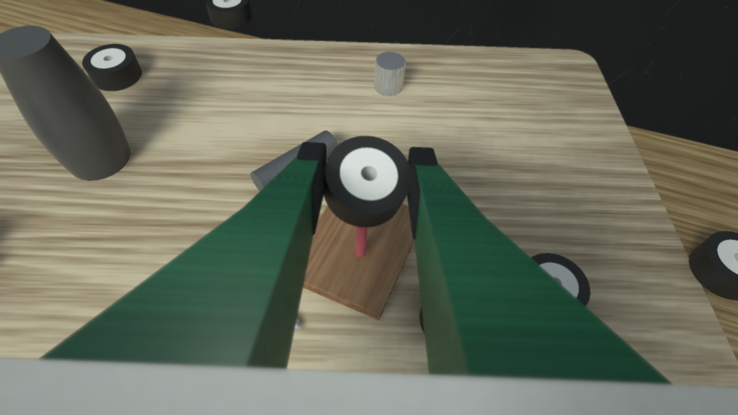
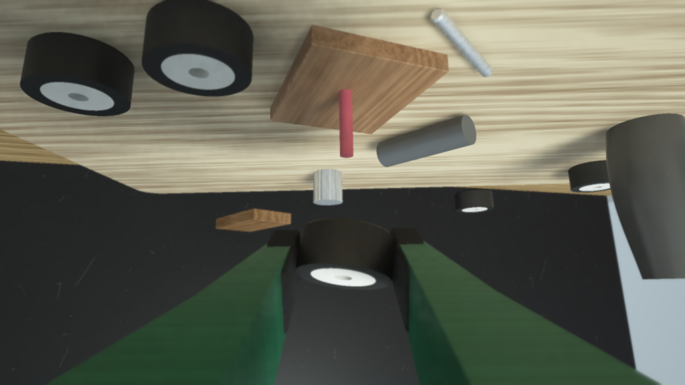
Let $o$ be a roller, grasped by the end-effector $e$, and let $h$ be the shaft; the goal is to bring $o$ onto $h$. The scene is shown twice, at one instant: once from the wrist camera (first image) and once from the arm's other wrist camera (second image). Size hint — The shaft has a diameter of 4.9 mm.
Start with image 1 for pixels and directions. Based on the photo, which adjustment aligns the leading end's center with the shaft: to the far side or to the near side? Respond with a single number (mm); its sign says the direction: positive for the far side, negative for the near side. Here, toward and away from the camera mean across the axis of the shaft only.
3.0
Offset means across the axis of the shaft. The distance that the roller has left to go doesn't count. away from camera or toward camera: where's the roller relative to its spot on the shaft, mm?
toward camera, 3.0 mm
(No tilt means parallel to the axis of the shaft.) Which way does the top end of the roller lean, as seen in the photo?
Right
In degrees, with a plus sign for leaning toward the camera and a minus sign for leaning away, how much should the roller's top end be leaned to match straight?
-13°
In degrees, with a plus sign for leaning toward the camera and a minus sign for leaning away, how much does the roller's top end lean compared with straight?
+13°
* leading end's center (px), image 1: (363, 190)
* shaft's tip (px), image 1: (362, 224)
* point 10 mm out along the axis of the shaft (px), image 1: (362, 211)
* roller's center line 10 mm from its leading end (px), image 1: (367, 178)
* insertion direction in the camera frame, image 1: [-0.03, 0.58, 0.81]
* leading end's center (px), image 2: (348, 234)
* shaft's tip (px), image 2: (346, 155)
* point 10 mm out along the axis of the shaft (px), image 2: (347, 182)
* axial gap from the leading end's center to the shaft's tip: 28.7 mm
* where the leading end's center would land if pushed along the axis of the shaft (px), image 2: (346, 153)
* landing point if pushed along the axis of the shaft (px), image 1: (361, 230)
